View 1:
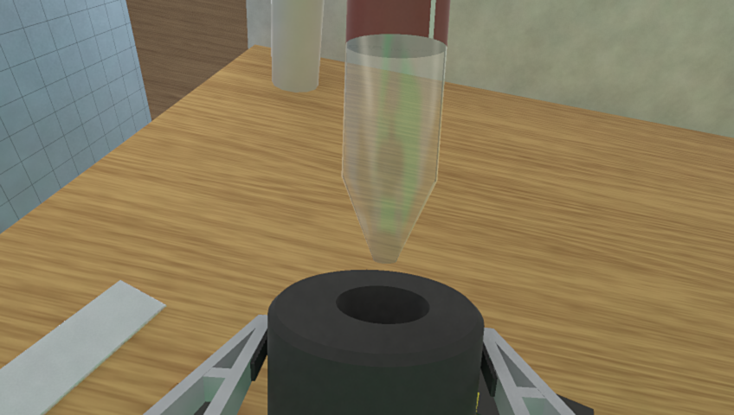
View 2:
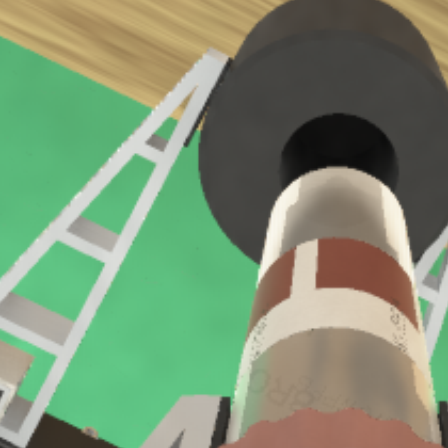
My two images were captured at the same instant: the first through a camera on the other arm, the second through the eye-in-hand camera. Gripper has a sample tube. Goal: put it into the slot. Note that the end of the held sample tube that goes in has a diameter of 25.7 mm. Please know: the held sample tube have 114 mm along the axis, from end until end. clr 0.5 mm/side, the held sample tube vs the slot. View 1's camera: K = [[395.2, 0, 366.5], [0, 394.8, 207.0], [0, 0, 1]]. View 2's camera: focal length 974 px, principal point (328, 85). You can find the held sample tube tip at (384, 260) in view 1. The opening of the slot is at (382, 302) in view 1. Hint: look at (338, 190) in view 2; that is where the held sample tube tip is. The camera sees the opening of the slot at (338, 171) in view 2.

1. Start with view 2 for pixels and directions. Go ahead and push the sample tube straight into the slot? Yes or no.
Yes. It's lined up and straight, so guide it straight in.
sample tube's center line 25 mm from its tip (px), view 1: (389, 171)
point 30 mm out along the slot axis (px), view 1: (388, 199)
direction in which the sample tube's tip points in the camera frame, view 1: [-0.04, 0.99, 0.17]
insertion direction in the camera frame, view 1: [-0.04, 0.99, 0.17]
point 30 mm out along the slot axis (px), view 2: (337, 220)
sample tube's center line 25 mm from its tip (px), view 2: (337, 236)
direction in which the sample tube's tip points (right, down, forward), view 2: [0.02, -0.23, 0.97]
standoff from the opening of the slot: 12.6 mm
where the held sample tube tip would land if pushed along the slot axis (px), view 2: (338, 171)
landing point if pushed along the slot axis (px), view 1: (382, 302)
